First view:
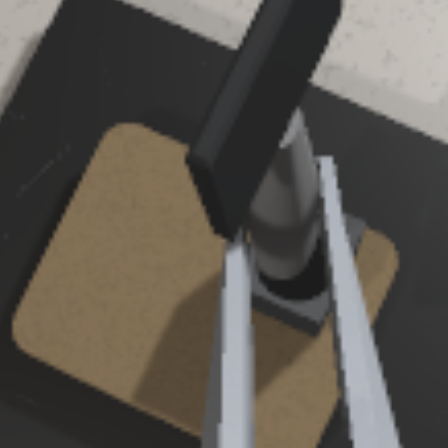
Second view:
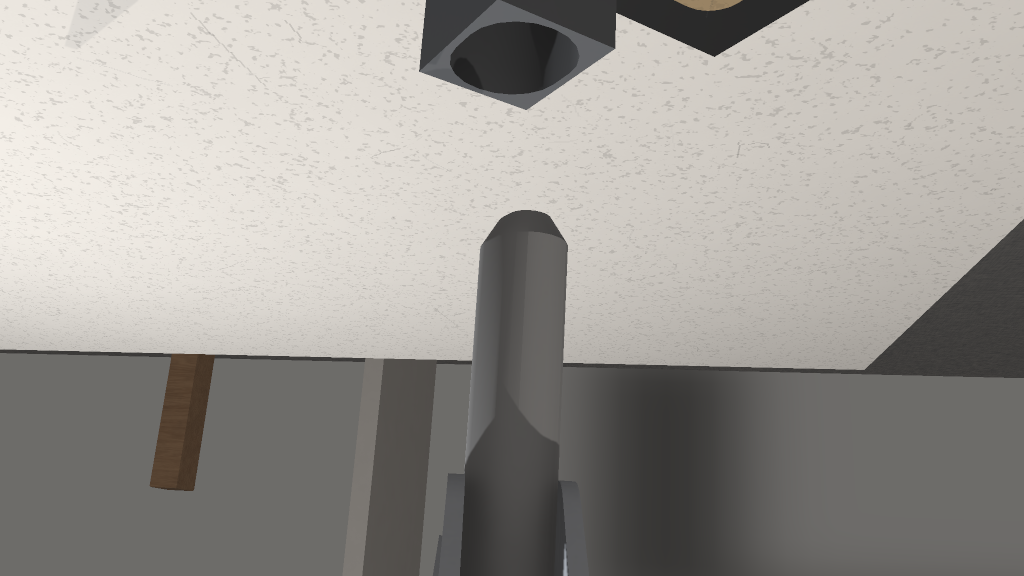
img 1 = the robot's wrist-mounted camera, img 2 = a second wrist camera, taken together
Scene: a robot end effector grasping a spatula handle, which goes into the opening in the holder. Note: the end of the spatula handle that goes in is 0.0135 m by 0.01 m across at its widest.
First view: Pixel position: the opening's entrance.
(300, 253)

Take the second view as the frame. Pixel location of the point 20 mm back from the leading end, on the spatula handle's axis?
(516, 362)

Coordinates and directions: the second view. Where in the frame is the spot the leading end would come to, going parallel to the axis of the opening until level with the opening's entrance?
(534, 52)

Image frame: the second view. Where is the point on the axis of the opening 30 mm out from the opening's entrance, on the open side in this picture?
(501, 251)

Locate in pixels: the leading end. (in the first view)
(286, 247)

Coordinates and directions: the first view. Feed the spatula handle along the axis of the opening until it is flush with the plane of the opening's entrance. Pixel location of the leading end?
(287, 266)

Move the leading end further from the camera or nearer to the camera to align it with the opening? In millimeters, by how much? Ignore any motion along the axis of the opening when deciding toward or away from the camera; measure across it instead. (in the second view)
2.5 mm further

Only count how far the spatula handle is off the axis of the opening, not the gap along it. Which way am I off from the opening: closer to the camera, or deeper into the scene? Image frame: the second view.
Closer to the camera.

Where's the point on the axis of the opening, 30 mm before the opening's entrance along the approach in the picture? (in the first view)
(300, 229)

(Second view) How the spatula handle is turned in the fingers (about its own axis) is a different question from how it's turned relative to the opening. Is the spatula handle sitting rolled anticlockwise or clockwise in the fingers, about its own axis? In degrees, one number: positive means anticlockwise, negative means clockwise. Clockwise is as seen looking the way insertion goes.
-28

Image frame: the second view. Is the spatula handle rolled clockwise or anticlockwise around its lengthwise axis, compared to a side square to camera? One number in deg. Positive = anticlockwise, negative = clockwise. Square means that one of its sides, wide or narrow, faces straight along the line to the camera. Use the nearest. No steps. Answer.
-32

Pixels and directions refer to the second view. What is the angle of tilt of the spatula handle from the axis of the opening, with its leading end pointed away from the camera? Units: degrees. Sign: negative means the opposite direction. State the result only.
0

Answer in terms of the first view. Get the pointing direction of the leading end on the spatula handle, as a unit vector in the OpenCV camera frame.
[0.01, 0.26, 0.96]

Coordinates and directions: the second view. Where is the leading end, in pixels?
(524, 220)

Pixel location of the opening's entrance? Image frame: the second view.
(513, 60)

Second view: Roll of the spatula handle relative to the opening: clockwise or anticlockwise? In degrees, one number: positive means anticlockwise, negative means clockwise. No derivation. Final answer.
0

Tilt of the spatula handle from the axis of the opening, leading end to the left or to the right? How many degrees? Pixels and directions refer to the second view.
0°

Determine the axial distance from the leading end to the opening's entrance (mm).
26.2
